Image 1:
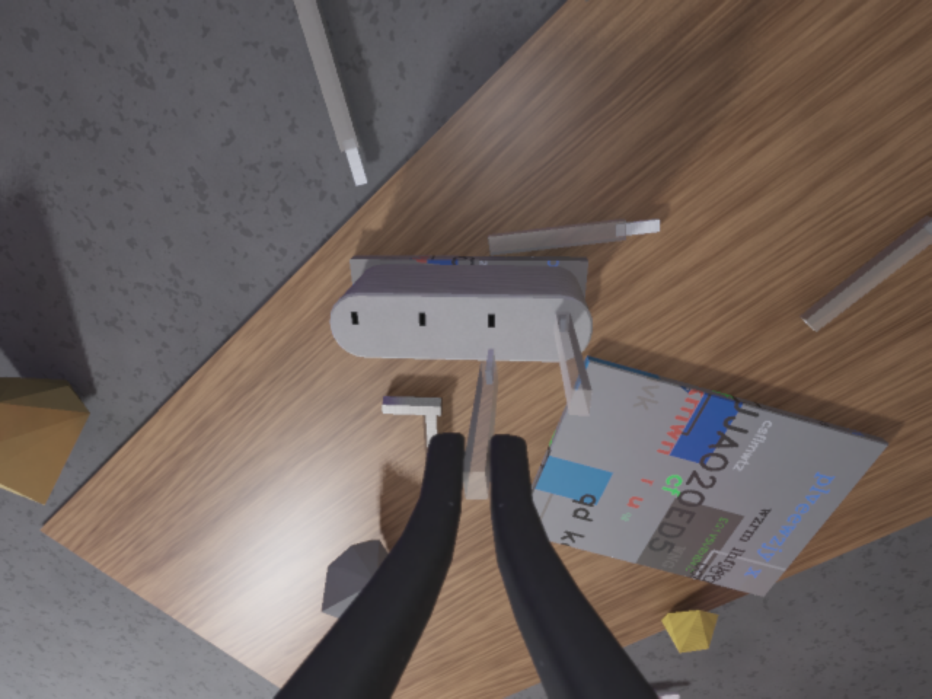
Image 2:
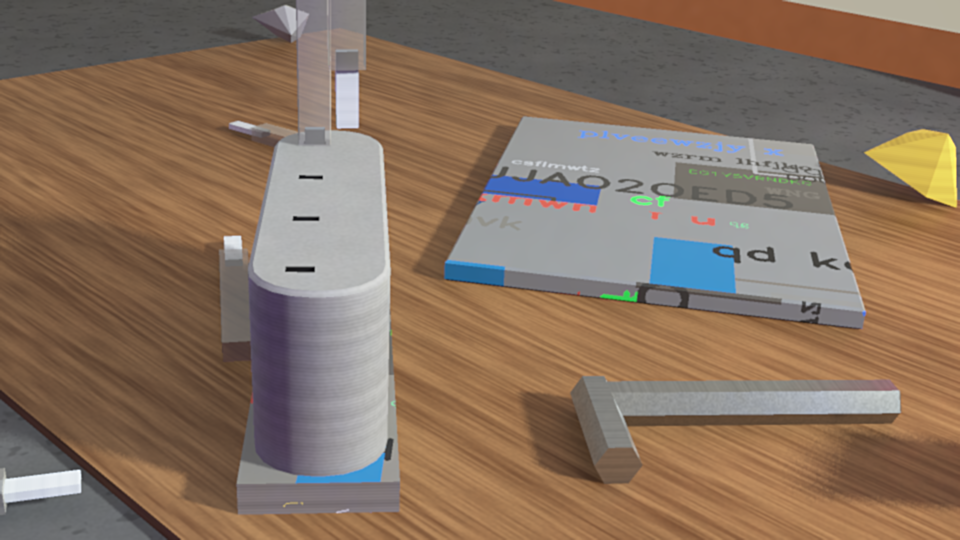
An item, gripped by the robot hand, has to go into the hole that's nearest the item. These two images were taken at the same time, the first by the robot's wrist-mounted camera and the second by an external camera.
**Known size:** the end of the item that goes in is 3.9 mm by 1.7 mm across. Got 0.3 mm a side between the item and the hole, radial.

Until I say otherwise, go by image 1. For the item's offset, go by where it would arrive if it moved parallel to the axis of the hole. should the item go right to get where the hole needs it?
no

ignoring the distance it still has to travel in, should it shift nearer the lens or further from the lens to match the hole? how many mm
nearer the lens, 6.6 mm

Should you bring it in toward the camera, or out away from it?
In toward the camera
